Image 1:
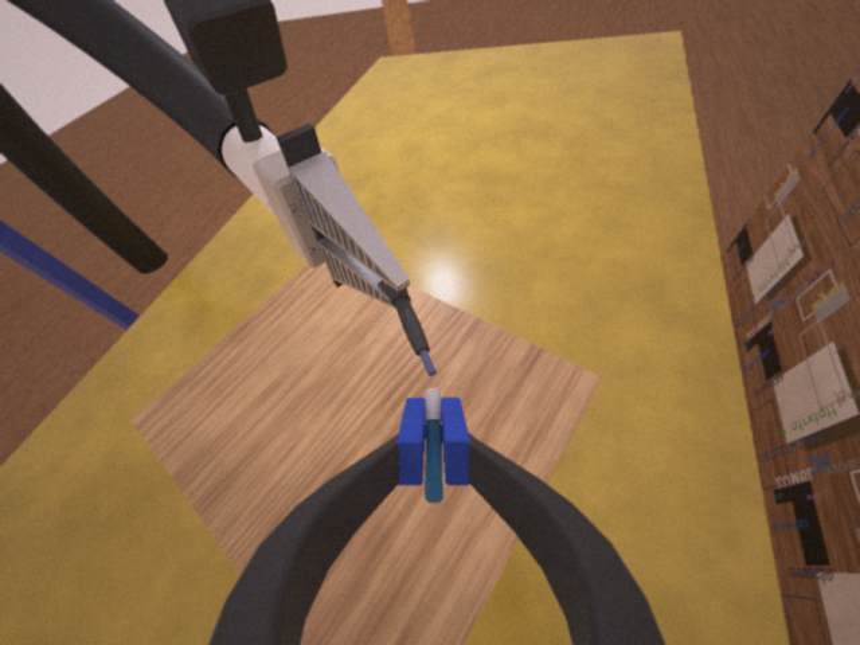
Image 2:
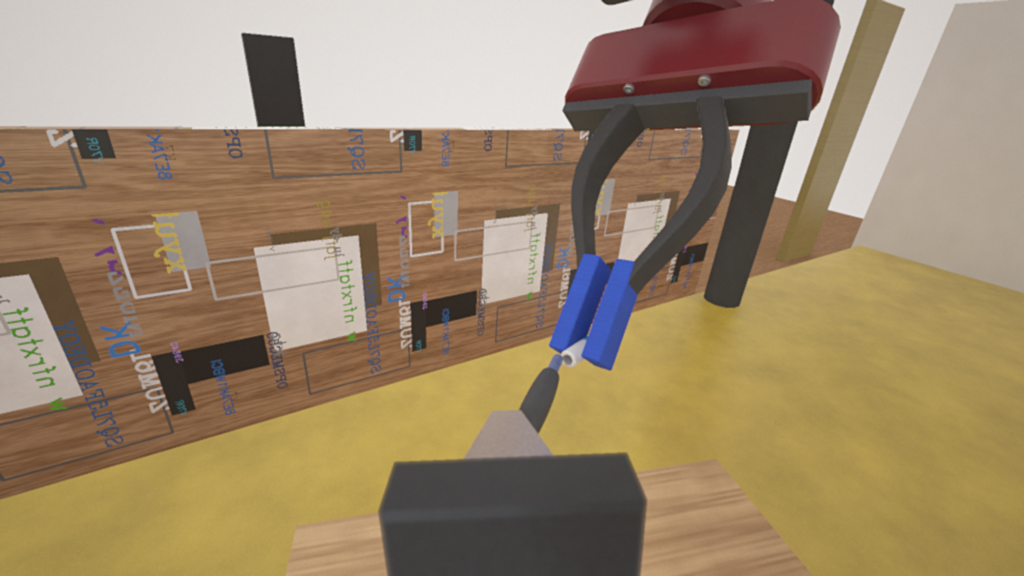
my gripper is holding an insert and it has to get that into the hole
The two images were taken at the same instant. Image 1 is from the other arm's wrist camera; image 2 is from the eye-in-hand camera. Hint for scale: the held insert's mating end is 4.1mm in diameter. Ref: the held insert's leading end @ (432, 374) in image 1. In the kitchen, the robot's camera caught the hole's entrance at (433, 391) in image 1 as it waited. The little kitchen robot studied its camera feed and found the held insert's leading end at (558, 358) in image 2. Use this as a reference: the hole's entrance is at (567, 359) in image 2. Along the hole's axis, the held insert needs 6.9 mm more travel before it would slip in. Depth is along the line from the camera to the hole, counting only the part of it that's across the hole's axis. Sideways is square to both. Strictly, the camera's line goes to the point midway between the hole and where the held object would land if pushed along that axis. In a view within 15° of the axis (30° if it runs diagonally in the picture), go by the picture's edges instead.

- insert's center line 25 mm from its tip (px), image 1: (414, 331)
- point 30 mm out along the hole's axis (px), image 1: (432, 333)
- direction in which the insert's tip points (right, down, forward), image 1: [0.36, 0.75, -0.56]
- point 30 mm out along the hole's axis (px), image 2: (519, 392)
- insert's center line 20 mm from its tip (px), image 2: (544, 388)
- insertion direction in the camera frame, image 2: [0.64, -0.25, 0.73]
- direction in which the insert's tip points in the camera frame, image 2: [0.32, -0.36, 0.88]
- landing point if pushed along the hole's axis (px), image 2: (567, 352)
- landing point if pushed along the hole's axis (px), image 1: (432, 388)

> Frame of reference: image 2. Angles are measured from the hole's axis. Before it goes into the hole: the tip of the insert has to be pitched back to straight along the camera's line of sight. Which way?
Toward the lens

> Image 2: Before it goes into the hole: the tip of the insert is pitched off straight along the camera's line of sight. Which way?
Away from the lens

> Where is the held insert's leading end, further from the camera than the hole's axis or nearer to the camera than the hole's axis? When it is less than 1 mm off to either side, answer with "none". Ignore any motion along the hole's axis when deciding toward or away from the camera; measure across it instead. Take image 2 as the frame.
nearer

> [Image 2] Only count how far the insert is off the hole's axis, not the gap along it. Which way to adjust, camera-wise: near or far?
Far.

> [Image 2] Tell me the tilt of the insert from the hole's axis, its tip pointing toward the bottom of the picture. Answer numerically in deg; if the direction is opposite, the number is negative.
-17

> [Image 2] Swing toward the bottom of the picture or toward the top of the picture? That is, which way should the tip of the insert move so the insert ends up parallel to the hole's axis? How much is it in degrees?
17 degrees down

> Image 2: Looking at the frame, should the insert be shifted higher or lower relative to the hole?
Lower
